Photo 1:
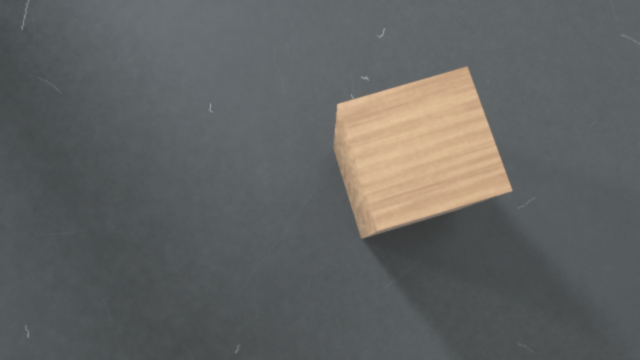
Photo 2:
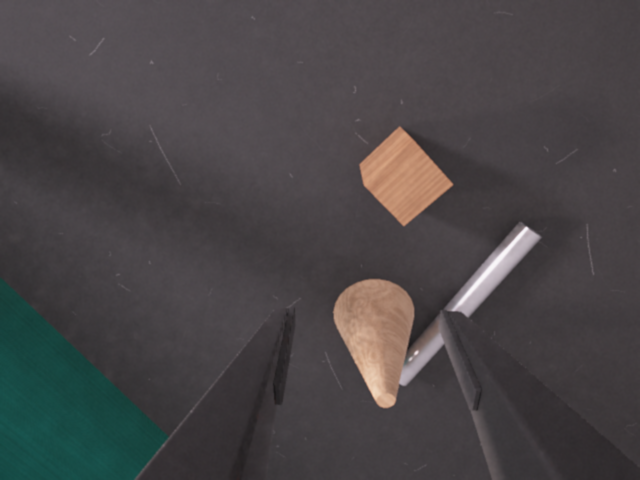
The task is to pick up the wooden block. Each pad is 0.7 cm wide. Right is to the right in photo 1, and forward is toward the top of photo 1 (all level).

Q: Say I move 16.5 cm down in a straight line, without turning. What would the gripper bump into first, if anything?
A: The wooden block
